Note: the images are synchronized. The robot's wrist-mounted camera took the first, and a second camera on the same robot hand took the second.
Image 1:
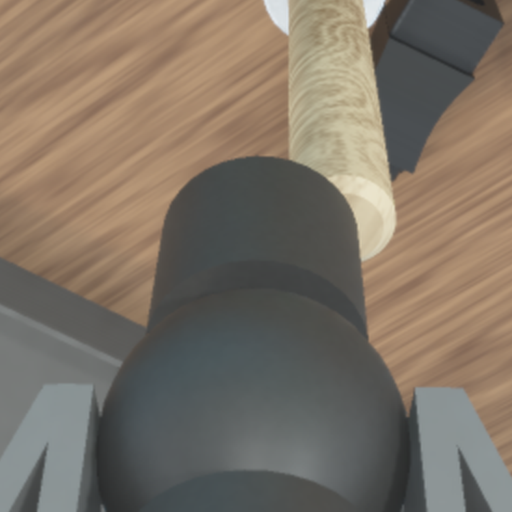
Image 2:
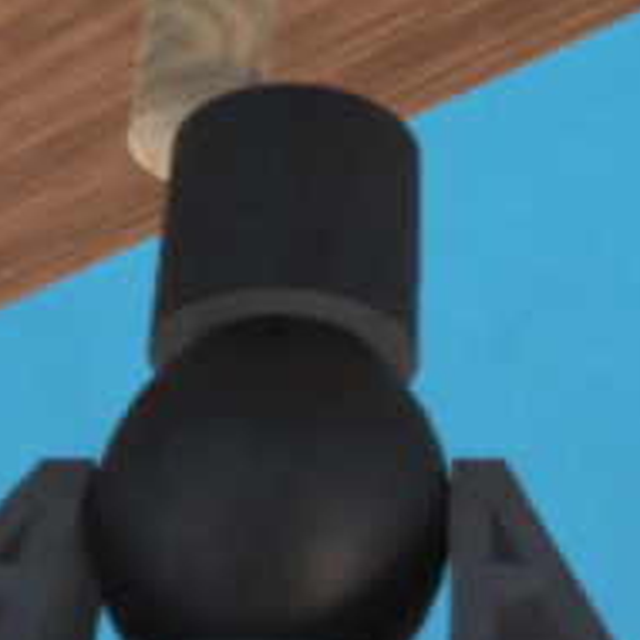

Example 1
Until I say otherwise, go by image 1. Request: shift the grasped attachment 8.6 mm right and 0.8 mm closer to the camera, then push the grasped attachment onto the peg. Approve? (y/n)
Yes. It's already straight, so go ahead.
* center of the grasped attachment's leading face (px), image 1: (260, 240)
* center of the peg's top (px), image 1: (343, 228)
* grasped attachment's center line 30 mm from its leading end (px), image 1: (254, 438)
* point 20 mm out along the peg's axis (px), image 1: (352, 347)
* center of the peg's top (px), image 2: (194, 158)
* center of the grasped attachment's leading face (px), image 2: (297, 156)
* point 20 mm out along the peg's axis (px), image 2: (170, 374)
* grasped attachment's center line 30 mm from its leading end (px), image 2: (274, 499)
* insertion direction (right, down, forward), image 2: [-0.02, -0.78, 0.62]
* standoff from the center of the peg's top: 0.7 mm
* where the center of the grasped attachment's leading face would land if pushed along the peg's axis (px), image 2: (297, 149)
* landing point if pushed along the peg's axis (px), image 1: (260, 236)
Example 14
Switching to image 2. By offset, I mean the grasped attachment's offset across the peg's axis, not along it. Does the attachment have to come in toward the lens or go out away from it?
out
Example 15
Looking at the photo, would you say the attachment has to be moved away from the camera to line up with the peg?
Yes
